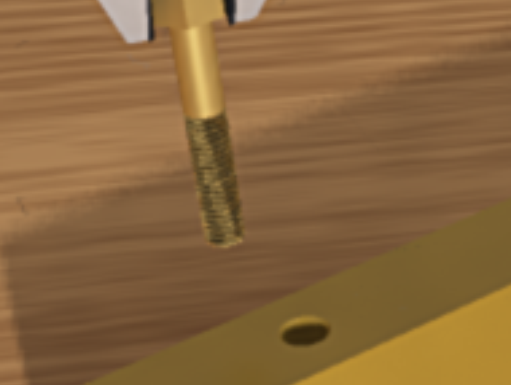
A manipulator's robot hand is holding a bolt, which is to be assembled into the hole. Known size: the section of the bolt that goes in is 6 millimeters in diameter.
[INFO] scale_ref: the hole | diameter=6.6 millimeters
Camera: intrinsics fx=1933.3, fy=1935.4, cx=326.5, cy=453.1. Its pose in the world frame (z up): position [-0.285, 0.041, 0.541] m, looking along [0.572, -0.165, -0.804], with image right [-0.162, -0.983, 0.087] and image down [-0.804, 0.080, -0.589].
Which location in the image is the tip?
(225, 236)
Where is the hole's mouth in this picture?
(304, 331)
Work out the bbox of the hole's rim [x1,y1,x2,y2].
[281, 318, 327, 344]
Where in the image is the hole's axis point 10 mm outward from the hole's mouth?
(296, 271)
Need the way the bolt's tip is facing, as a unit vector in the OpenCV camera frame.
[0.11, 0.79, 0.61]
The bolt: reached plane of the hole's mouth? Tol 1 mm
no
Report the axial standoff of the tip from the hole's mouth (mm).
12 mm
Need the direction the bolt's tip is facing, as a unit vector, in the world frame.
[-0.31, -0.14, -0.94]
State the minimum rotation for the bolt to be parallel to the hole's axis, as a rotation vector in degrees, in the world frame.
[0, 0, 0]
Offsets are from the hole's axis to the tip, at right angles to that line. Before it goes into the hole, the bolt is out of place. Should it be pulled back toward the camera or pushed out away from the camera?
Pulled back
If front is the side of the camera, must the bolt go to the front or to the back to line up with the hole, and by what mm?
To the front, 8 mm.
